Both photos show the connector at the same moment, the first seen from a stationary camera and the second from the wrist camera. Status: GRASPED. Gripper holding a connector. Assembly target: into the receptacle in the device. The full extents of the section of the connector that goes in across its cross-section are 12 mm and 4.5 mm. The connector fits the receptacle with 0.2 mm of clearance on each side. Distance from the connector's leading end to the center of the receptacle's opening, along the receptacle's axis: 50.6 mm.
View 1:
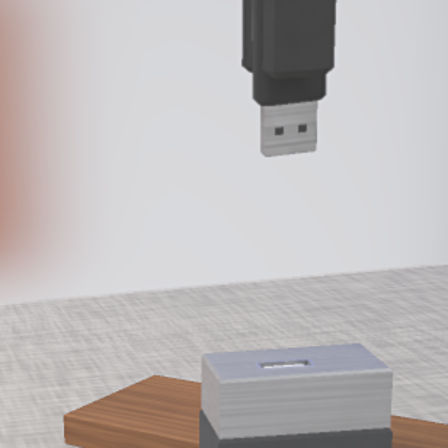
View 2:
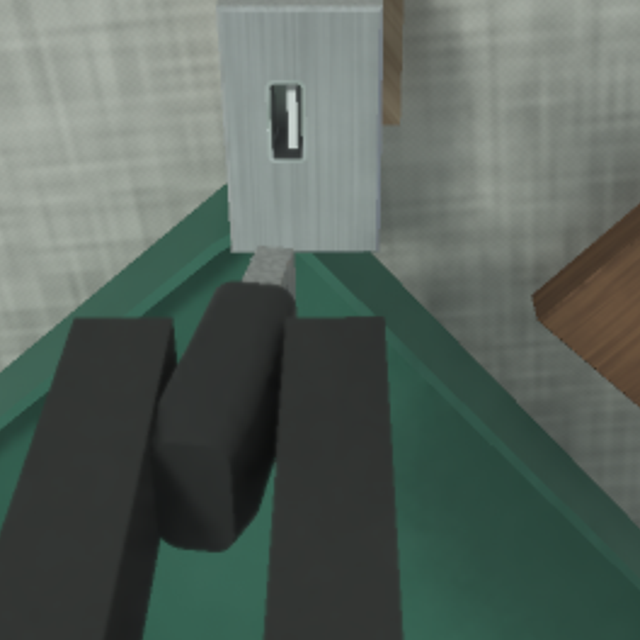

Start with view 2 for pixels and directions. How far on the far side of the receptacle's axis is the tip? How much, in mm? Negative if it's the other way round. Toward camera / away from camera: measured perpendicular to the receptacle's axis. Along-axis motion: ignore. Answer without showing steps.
-0.1
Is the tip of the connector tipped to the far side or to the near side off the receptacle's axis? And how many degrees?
far side, 2°
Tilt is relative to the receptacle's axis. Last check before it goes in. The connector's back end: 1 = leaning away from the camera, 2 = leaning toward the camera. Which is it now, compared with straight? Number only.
2
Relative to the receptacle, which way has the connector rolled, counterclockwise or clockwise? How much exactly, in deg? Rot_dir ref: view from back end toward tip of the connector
0°
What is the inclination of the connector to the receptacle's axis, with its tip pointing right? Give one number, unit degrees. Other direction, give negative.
9
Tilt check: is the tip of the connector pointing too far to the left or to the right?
right
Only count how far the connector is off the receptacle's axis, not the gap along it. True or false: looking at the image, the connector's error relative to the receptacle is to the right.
True
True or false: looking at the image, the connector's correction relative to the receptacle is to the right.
False
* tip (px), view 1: (288, 152)
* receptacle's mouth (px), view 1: (284, 364)
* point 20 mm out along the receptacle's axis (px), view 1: (286, 283)
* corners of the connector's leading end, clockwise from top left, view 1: (260, 152), (311, 146), (316, 151), (264, 157)
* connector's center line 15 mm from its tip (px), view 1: (288, 85)
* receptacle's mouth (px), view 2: (286, 122)
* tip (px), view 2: (277, 291)
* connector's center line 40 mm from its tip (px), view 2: (193, 497)
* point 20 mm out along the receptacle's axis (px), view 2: (281, 179)
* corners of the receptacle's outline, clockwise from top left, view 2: (269, 84), (301, 84), (302, 159), (272, 159)
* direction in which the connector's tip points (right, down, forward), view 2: [0.14, -0.52, 0.84]
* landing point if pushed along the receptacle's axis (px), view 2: (291, 122)
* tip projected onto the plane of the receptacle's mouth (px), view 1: (283, 363)
